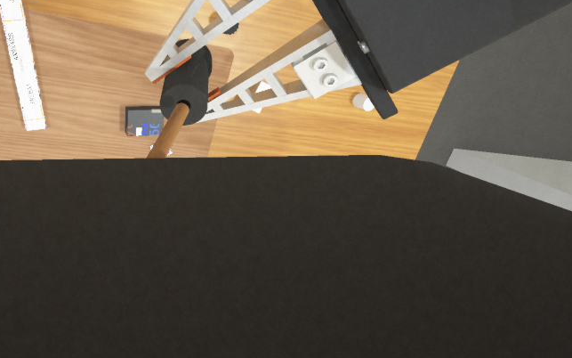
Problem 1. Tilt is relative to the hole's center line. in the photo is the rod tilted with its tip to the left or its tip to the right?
right
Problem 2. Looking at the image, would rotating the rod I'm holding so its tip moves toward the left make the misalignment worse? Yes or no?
No
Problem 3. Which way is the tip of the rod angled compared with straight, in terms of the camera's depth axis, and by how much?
Away from the camera, 2.2°
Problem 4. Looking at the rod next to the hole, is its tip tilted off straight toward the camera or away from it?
Its tip is tilted off away from the camera.
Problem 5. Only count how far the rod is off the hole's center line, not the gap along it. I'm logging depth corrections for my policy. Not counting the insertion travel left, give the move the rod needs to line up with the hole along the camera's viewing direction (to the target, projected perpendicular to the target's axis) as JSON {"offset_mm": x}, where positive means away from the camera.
{"offset_mm": 1.8}
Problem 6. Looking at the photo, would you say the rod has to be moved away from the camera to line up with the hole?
Yes
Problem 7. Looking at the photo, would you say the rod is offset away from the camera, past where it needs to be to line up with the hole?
No
